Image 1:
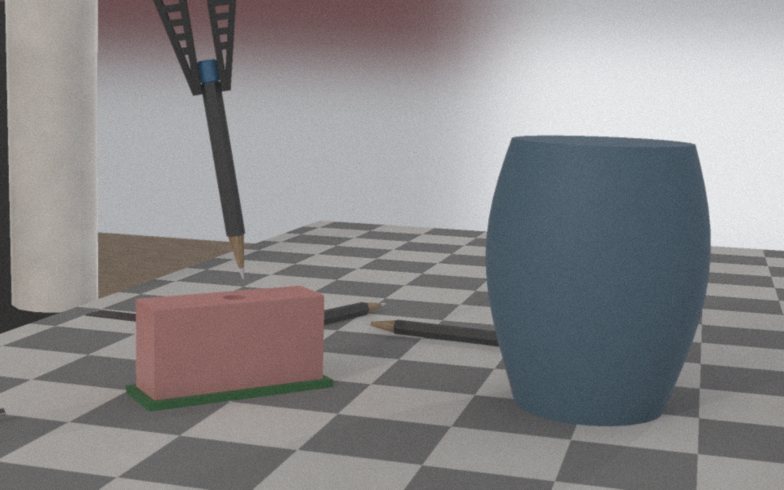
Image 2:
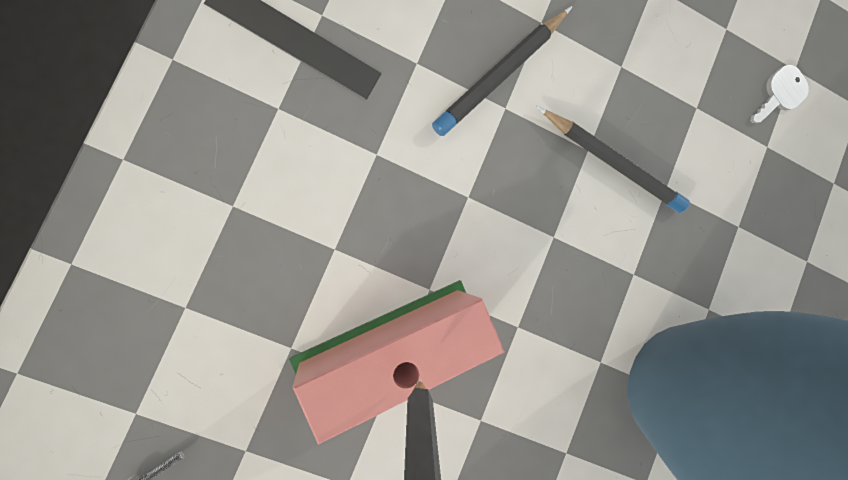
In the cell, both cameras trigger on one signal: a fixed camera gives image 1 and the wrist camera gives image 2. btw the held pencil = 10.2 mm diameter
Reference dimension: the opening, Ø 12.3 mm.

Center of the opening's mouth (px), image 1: (234,297)
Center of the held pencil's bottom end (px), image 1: (243,278)
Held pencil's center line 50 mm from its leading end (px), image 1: (227,186)
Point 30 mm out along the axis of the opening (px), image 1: (235,241)
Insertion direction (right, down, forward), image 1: [-0.03, 0.99, 0.15]
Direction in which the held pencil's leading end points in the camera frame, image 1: [0.13, 0.97, 0.21]
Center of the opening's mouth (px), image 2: (406,375)
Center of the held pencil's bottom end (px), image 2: (419,380)
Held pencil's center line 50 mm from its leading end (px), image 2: (421,426)
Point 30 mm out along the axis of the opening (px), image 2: (417,394)
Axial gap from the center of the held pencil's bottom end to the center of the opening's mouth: 10.1 mm
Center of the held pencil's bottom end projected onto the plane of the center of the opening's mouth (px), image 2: (415,374)
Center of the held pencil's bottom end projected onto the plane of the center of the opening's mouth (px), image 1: (243,297)
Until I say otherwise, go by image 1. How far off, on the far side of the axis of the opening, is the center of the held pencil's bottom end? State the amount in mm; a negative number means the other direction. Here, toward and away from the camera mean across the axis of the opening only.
0.1
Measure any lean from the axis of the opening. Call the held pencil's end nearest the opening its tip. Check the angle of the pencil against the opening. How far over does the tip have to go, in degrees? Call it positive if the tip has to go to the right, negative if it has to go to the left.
-10°
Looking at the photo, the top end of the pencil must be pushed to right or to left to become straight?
right
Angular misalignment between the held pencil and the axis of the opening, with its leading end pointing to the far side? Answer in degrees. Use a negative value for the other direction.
2
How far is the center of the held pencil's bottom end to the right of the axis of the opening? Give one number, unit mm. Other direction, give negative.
4.5
